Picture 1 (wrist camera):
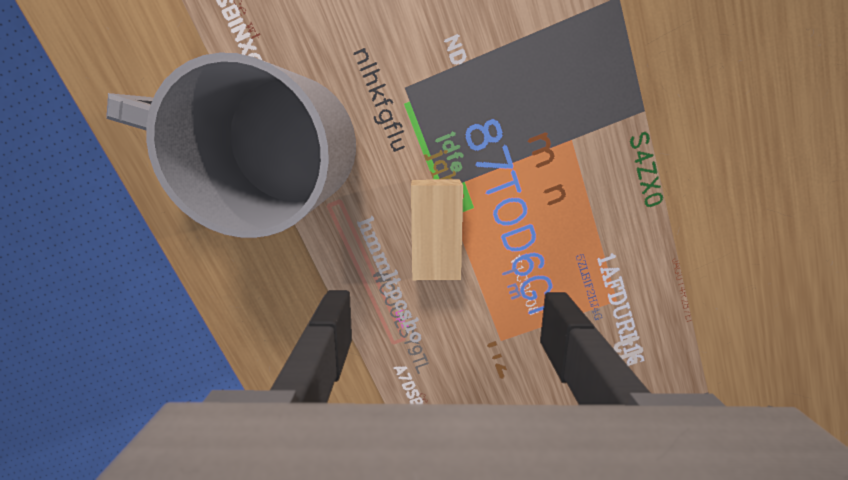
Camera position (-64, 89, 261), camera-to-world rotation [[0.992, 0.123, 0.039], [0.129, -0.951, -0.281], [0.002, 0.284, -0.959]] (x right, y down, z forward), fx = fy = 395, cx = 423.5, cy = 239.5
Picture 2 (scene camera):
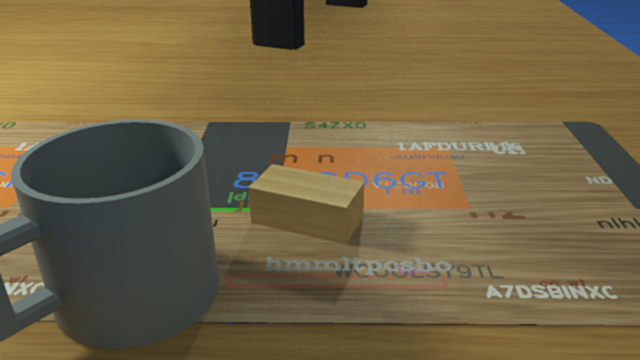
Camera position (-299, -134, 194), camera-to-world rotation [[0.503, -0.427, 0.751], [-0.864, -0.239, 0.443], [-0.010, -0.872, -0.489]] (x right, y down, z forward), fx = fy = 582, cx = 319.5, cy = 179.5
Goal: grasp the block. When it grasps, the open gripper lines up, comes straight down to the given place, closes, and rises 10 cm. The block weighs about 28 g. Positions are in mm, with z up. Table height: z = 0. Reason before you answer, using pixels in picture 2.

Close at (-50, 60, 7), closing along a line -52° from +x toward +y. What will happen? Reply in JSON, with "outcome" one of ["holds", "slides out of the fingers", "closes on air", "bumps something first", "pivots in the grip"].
Open fingertips: (195, 202) and (315, 192)
Their height above the table: 7 mm
Way in: a finger hits the block at (318, 175).
Answer: {"outcome": "bumps something first"}
